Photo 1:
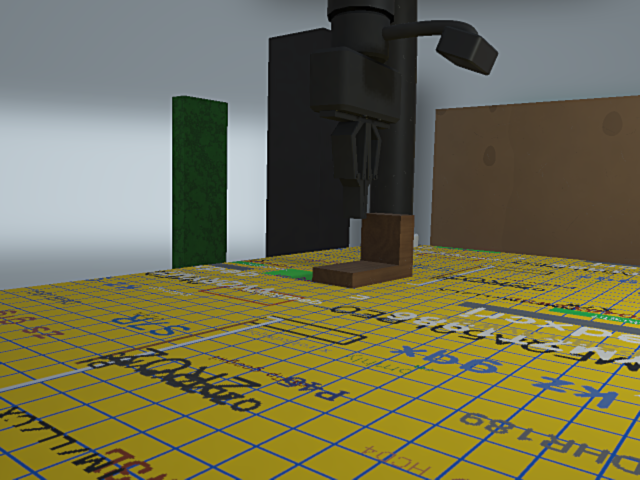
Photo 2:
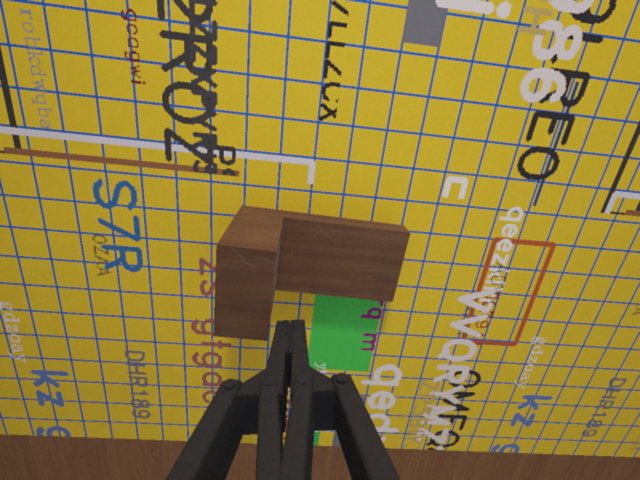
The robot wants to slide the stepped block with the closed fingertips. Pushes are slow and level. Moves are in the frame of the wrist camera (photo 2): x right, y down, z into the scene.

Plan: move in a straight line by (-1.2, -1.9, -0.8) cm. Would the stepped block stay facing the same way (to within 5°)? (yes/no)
no

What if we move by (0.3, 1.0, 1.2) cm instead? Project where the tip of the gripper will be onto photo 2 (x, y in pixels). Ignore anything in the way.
(298, 348)

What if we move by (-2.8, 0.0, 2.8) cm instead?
(249, 323)

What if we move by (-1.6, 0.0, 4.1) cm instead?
(271, 318)

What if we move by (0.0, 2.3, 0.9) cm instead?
(293, 374)
